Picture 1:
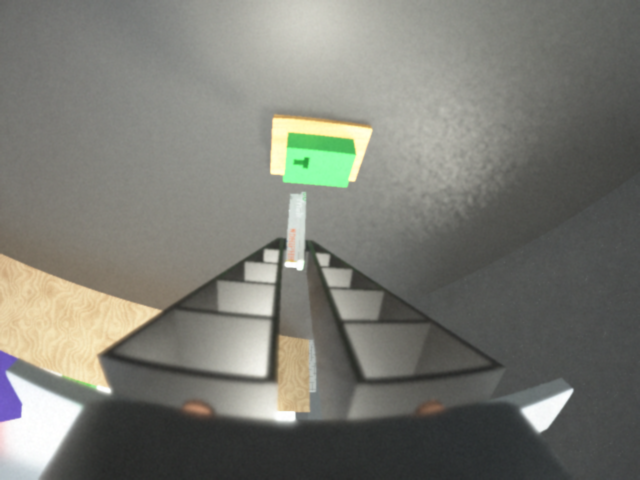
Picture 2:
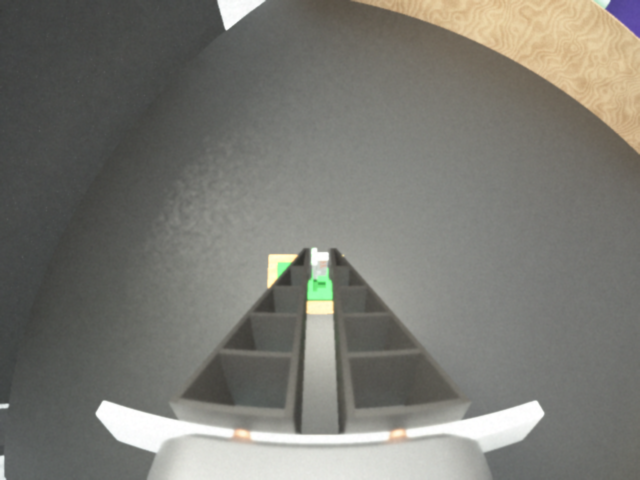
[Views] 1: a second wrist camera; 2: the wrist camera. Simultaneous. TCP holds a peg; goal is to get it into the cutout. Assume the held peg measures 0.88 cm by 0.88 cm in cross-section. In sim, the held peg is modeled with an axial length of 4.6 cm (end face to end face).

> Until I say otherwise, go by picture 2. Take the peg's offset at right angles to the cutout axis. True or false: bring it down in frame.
True
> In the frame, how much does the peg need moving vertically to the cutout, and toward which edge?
4 mm, toward the bottom edge
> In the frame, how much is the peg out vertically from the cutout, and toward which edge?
4 mm, toward the top edge
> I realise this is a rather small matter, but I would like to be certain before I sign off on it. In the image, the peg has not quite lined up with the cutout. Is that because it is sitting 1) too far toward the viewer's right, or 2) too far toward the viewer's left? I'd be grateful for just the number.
1
